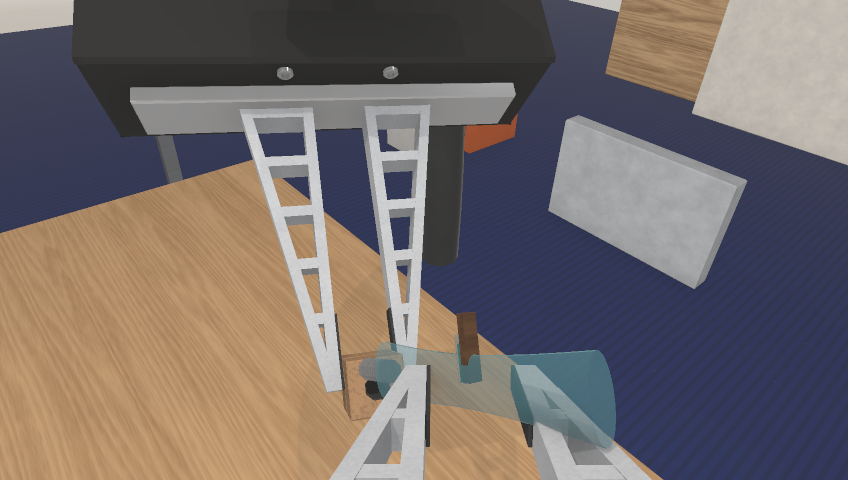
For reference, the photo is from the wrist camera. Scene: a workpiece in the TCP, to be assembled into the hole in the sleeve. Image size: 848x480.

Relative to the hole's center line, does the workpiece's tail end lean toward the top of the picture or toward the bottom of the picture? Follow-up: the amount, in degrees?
up, 1°

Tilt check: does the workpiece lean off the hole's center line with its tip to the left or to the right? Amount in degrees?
left, 20°

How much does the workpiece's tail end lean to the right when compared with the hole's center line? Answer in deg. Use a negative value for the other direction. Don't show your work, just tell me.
20

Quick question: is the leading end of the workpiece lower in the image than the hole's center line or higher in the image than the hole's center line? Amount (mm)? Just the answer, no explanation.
higher, 6 mm

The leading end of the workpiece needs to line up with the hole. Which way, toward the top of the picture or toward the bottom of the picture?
down
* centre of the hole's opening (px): (377, 387)
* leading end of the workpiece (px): (367, 368)
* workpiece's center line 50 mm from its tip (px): (493, 384)
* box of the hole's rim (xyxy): [366, 375, 388, 399]
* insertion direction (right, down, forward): [-0.23, 0.13, 0.96]
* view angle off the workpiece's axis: 28°

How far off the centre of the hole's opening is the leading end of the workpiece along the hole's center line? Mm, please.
Hard to tell when looking along the axis: roughly 1 to 18 mm. A look from the side would help.
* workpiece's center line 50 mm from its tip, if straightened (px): (405, 396)
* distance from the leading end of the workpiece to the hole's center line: 7 mm
